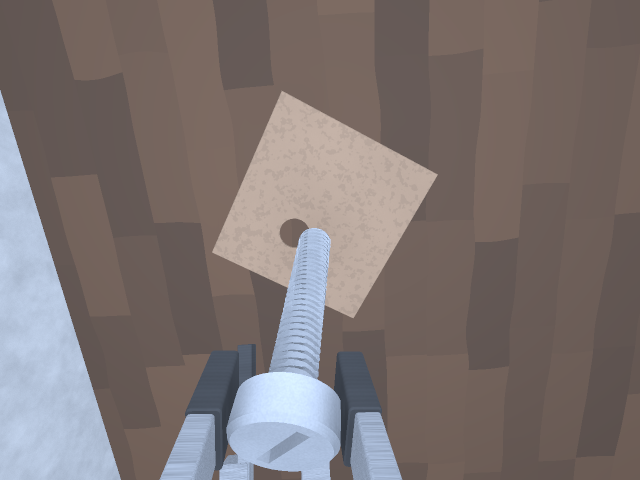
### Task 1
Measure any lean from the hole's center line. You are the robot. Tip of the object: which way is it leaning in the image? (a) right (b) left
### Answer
a
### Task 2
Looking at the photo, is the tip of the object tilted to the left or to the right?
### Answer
To the right.
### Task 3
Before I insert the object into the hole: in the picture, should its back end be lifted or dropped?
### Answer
Lifted
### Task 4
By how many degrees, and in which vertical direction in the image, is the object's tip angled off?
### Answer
19° up
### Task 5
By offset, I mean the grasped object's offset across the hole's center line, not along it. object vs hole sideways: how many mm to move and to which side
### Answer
14 mm, left
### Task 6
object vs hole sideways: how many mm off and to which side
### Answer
14 mm, right
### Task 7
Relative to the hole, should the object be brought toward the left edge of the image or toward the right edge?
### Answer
It should be brought toward the left edge.
